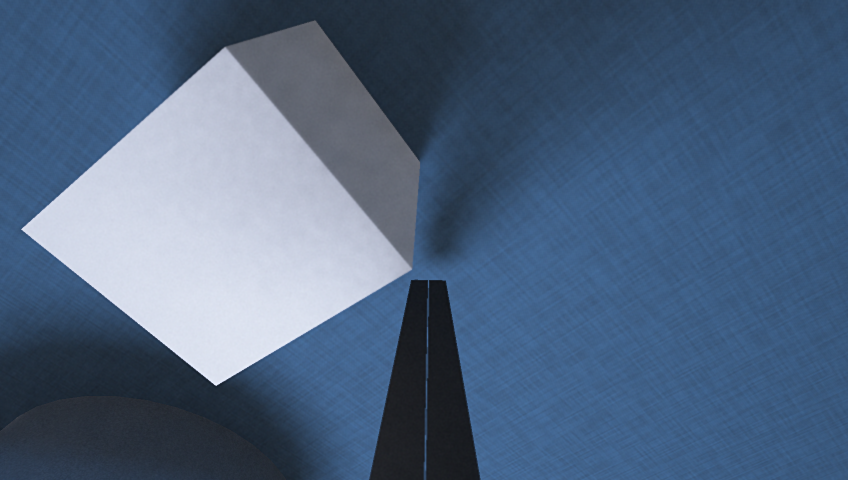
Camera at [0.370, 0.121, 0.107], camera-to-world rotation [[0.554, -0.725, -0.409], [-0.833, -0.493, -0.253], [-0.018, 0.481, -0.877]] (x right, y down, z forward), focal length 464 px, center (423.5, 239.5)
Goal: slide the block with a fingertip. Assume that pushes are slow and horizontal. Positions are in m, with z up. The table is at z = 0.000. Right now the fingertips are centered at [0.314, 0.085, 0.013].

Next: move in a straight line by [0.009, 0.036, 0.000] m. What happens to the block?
It slides along with almost no turn.

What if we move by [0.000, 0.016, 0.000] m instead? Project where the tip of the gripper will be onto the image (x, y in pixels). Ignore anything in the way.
[371, 263]
